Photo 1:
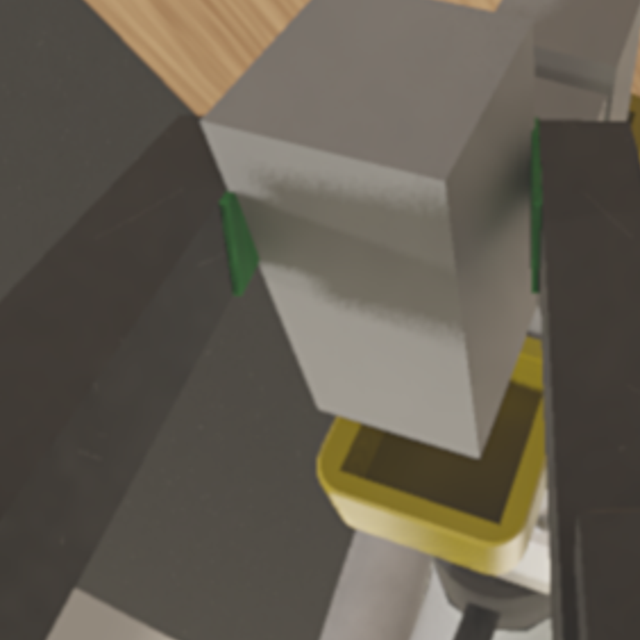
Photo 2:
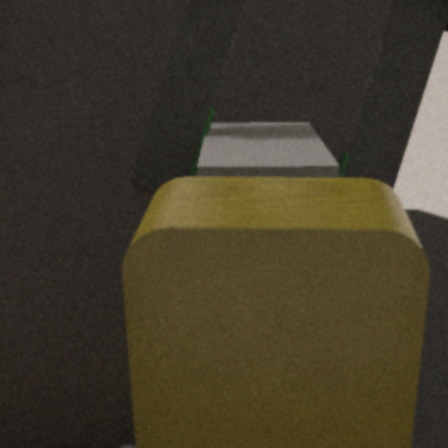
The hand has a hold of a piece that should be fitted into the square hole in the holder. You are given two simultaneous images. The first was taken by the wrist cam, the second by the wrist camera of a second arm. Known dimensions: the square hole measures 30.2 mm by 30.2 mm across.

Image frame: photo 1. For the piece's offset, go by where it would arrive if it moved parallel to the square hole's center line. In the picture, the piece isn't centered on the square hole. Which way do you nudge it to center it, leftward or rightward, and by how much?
Rightward, 1.4 mm
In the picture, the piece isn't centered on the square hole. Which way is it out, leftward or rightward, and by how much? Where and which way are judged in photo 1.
Leftward, 1.4 mm
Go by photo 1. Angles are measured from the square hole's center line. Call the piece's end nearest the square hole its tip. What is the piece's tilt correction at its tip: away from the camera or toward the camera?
The tip needs 6° away from the camera.
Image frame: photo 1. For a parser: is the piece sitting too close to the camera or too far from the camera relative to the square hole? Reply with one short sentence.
It is too far from the camera.
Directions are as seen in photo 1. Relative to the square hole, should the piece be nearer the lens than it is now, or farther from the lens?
Nearer
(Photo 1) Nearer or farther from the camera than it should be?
farther
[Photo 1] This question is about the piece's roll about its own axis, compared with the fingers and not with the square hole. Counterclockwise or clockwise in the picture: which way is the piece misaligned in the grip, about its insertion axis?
clockwise
